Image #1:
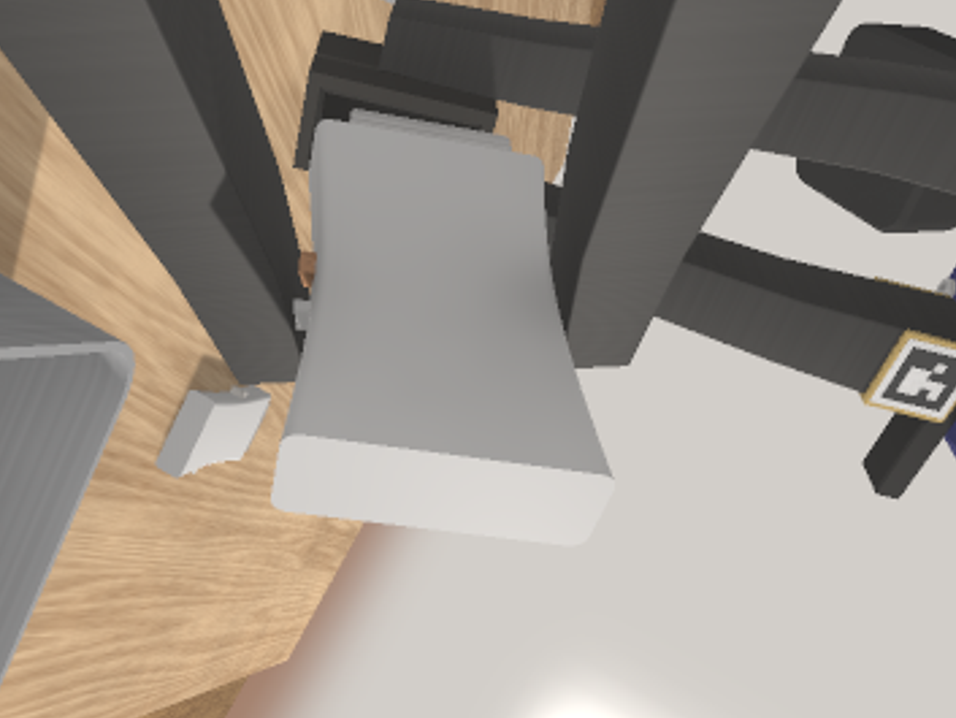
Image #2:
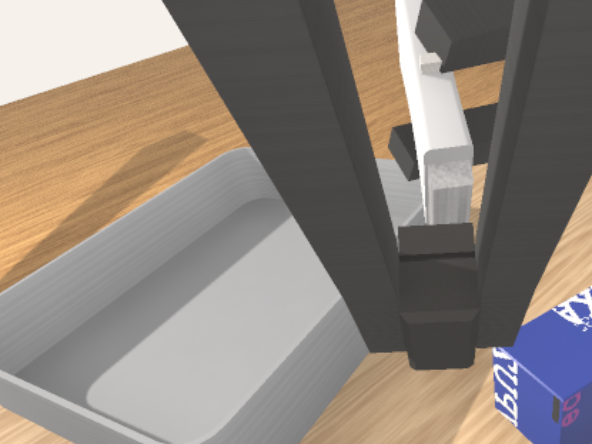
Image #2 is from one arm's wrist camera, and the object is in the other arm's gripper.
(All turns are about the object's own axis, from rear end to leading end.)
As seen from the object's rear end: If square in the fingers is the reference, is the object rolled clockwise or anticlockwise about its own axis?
clockwise
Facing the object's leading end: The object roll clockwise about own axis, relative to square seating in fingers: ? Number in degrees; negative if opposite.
-14.7
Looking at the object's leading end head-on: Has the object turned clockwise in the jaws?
no
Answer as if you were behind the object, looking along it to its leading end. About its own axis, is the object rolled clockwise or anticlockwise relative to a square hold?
clockwise
